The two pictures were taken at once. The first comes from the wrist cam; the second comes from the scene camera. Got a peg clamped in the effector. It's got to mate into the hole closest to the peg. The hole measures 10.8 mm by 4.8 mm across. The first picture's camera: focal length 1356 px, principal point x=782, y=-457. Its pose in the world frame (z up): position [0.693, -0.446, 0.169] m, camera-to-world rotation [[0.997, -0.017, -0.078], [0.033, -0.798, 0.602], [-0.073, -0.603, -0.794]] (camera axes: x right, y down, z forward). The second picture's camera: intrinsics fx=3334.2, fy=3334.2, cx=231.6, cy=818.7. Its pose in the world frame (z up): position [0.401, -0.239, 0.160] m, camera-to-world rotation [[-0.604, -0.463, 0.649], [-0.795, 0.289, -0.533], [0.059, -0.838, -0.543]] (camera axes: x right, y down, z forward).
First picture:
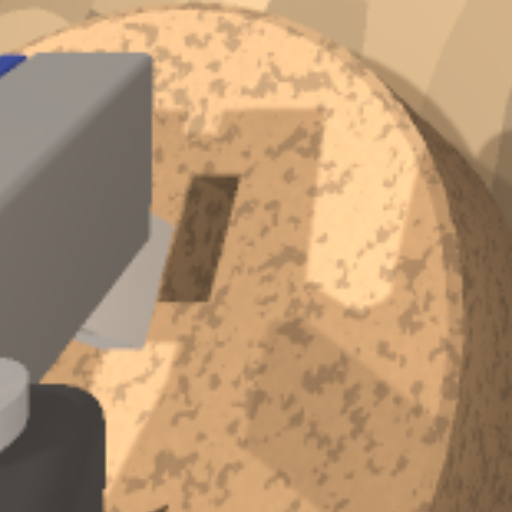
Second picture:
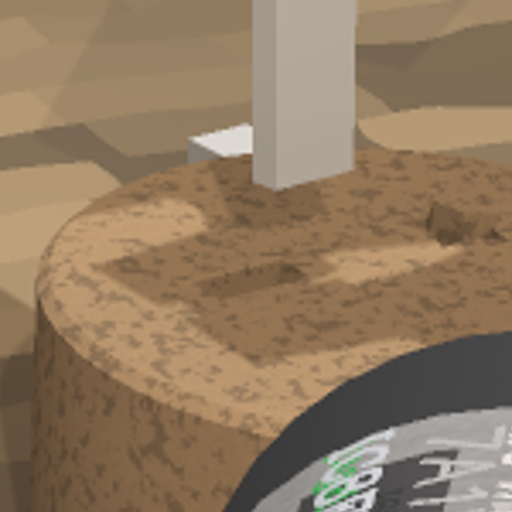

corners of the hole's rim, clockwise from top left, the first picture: x=192, y=174, x=239, y=175, x=207, y=302, x=157, y=300
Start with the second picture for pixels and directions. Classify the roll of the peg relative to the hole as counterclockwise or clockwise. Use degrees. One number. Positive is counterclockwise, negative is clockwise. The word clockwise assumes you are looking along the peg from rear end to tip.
2
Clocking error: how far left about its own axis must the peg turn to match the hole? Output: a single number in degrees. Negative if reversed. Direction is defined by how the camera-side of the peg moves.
2
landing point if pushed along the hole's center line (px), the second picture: x=296, y=265
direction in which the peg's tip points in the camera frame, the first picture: [-0.02, 0.60, 0.80]
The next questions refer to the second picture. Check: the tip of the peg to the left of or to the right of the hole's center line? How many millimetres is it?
4.1 mm right
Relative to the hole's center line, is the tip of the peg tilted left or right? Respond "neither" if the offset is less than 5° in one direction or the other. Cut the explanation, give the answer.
neither
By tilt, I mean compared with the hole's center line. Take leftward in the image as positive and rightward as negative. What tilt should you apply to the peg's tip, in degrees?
4°
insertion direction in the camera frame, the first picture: [0.07, 0.60, 0.79]
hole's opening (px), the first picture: x=199, y=236
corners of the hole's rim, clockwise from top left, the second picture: x=190, y=280, x=281, y=257, x=312, y=275, x=220, y=298
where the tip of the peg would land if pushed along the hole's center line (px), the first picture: x=183, y=302
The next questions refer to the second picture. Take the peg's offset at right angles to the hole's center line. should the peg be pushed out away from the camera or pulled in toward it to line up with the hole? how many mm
pulled in toward the camera, 3.6 mm
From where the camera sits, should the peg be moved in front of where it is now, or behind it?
in front
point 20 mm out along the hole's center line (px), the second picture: x=265, y=74
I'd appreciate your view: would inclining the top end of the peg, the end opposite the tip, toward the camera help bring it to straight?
Yes
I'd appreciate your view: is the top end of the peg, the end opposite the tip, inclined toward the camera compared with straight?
No
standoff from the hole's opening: 9.0 mm
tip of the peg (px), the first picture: x=139, y=286
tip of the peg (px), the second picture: x=303, y=175
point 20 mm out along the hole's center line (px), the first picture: x=98, y=189
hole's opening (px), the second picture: x=251, y=277
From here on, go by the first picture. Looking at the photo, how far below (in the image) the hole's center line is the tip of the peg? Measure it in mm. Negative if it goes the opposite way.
5.2
